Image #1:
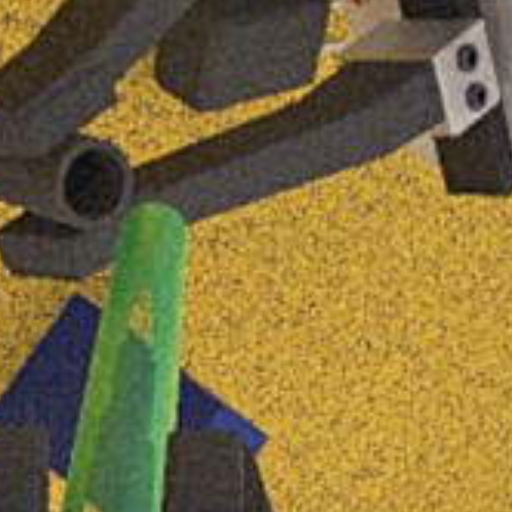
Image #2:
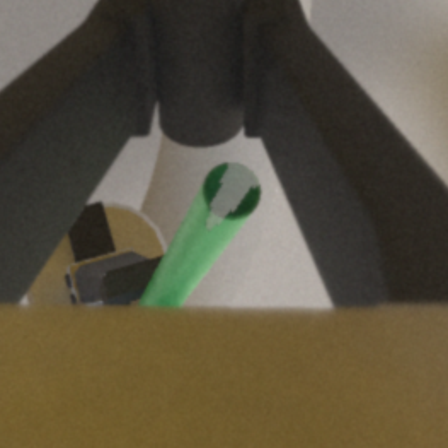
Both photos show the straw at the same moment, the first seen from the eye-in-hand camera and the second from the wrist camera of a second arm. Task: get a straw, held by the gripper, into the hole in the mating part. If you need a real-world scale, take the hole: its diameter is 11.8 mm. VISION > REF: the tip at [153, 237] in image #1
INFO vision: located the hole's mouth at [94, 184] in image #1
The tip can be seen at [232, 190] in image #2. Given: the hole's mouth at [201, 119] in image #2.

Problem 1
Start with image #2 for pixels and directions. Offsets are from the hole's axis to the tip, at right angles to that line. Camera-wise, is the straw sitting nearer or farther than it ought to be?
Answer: farther

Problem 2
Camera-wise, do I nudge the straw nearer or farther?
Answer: nearer

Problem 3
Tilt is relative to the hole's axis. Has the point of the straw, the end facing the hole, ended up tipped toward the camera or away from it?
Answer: Toward the camera

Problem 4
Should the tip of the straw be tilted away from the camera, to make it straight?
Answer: Yes

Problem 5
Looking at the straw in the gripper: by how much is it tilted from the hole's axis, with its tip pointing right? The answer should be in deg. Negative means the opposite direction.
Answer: 9

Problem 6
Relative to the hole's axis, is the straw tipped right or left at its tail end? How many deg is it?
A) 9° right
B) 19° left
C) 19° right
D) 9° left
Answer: D

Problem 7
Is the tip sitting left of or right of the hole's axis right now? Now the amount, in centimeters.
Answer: 0.5 cm right

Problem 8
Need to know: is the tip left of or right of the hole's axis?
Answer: Right
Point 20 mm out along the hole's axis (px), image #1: [159, 203]
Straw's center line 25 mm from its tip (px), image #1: [148, 276]
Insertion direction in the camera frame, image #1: [-0.55, -0.31, 0.78]
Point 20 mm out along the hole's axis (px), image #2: [203, 204]
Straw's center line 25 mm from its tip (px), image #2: [212, 220]
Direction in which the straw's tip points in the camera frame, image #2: [0.18, -0.36, -0.92]
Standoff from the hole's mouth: 1.9 cm
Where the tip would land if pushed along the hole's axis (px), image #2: [231, 112]
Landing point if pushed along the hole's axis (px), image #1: [94, 218]

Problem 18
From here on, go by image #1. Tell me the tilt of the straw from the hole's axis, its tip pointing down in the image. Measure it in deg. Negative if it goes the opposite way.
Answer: -12

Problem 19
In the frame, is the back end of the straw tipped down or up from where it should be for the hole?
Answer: down

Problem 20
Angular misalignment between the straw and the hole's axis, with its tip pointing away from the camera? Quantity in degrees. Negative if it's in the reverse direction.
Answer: 32

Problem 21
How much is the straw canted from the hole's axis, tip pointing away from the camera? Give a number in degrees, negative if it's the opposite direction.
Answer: 32

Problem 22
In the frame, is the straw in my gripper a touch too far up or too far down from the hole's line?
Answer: down
